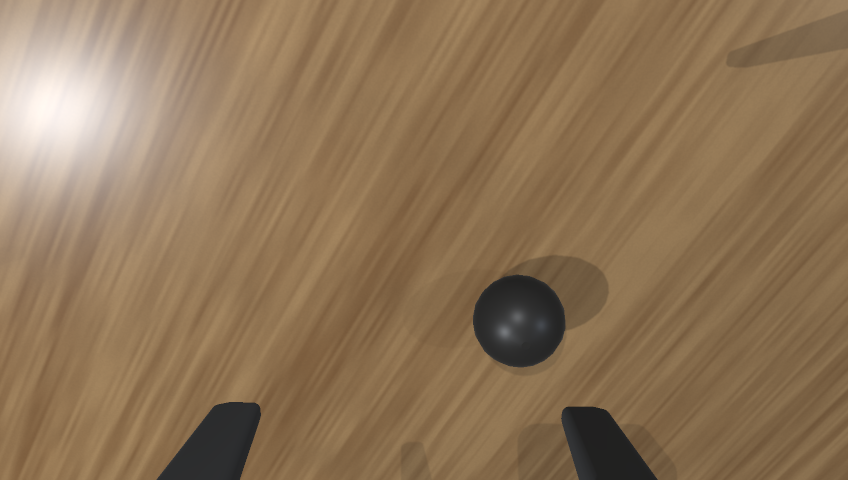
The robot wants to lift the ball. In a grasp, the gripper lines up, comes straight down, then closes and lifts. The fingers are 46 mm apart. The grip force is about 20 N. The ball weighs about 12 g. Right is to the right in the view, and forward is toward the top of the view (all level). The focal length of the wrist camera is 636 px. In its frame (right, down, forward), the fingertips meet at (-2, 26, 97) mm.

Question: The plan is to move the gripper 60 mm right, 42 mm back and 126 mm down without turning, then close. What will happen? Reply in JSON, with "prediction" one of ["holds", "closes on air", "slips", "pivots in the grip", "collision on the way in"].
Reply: {"prediction": "collision on the way in"}
